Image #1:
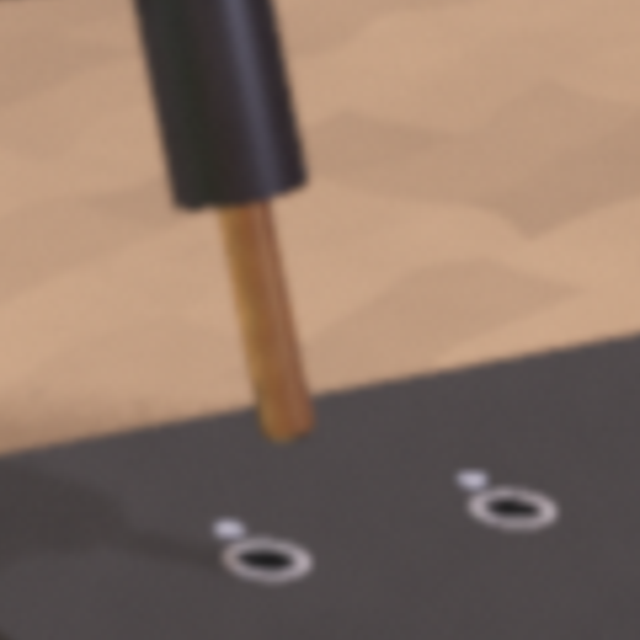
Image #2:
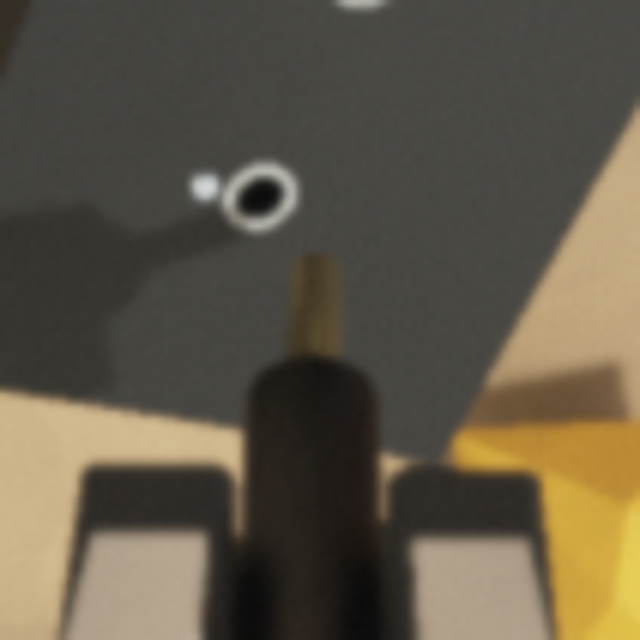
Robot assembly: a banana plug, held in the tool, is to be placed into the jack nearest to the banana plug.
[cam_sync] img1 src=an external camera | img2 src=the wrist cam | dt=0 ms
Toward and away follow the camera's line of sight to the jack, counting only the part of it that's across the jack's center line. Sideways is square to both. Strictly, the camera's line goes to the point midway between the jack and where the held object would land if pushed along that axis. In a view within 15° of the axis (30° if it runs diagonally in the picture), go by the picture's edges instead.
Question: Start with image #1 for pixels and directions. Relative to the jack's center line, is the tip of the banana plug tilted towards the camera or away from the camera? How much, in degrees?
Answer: 9.2° towards
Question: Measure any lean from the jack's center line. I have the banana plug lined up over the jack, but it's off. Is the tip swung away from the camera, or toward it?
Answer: Toward the camera.
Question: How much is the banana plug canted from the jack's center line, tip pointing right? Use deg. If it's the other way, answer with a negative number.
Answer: 14.0
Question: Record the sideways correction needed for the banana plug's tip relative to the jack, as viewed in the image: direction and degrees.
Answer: Left, 14.0°
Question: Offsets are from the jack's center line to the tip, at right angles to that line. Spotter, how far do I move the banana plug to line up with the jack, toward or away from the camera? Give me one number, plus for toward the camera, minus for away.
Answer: -1.5 mm
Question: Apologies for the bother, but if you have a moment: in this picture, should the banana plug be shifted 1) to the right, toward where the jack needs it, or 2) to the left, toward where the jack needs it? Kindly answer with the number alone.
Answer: 2
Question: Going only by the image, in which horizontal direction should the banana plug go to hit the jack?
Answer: Leftward
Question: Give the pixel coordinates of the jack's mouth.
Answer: (266, 560)
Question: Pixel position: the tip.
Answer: (289, 437)
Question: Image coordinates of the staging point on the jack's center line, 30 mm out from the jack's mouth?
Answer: (288, 171)
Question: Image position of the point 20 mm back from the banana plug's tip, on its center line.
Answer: (236, 166)
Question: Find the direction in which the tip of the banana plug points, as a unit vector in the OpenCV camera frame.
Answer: [0.20, 0.98, 0.09]
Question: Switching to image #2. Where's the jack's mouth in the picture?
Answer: (260, 197)
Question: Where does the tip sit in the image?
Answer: (315, 269)
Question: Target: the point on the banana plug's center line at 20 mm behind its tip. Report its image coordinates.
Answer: (312, 425)
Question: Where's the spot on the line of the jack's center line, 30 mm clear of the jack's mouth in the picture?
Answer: (366, 413)
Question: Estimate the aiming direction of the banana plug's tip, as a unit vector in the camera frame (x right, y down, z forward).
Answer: [0.00, -0.73, 0.68]
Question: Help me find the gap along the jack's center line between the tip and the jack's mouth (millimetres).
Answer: 10.4
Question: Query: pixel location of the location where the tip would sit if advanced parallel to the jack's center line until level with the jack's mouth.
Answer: (280, 201)
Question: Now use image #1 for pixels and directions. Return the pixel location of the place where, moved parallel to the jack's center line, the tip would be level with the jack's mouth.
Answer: (282, 570)
